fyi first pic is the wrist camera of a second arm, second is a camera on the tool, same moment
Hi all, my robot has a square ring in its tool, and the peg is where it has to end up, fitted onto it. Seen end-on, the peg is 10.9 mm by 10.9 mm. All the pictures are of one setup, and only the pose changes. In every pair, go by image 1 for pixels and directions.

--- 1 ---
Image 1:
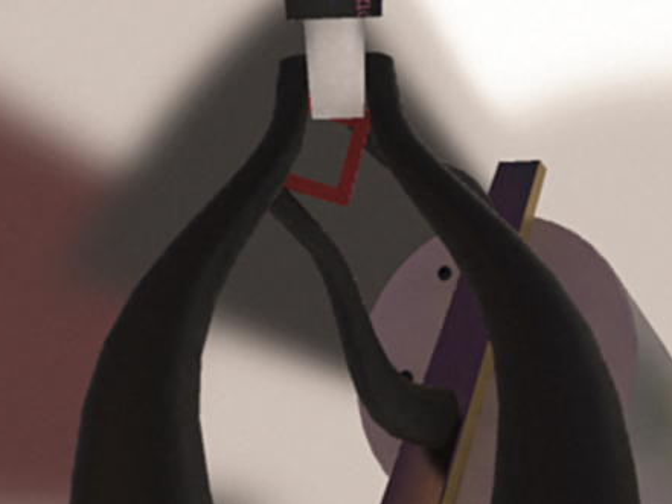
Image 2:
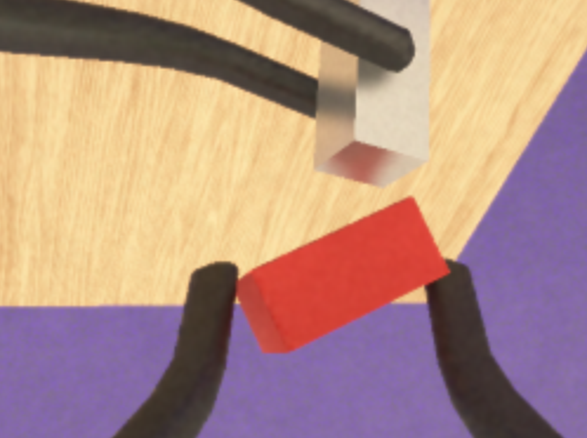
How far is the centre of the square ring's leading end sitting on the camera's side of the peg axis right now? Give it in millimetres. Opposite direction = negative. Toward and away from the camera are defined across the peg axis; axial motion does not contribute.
4
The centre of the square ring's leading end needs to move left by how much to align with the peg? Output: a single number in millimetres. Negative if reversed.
-6
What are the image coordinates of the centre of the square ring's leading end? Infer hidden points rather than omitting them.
(314, 144)

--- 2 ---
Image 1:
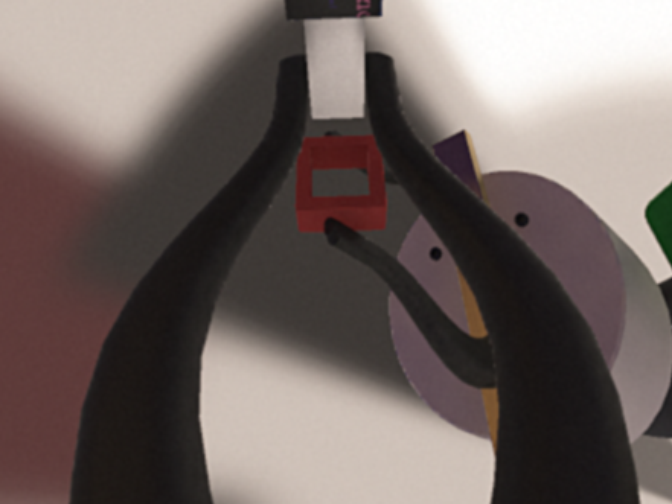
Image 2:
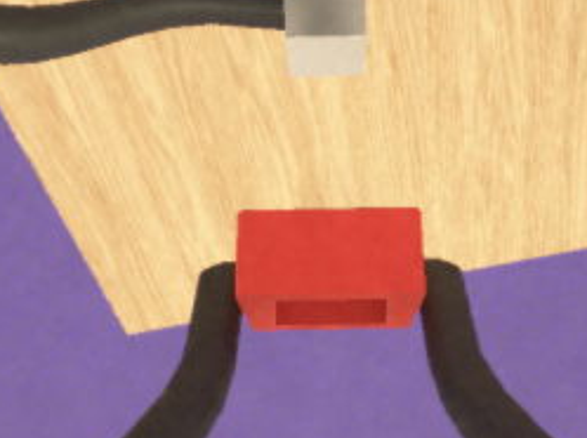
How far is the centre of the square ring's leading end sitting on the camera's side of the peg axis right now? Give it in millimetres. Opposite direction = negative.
0
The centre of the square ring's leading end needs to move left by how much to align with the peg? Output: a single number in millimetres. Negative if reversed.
0
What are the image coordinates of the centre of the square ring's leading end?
(339, 169)
